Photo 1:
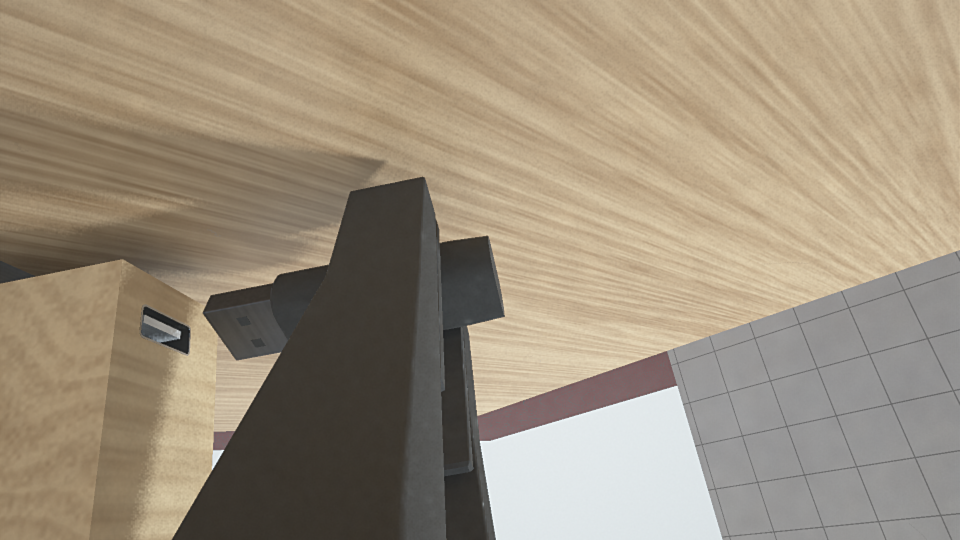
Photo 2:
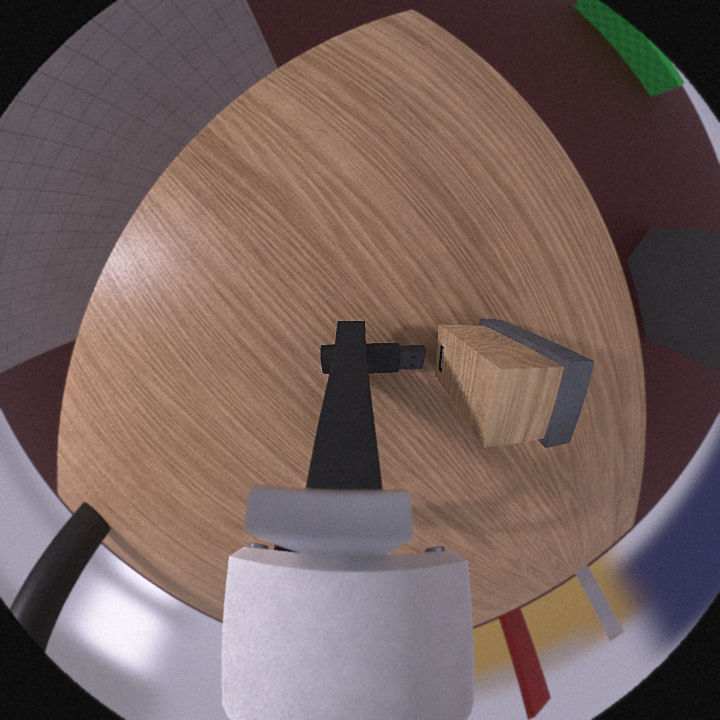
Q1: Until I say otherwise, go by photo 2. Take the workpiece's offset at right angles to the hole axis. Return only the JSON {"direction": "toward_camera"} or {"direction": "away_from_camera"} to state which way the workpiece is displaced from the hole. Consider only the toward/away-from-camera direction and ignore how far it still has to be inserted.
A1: {"direction": "toward_camera"}
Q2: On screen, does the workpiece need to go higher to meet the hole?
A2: No
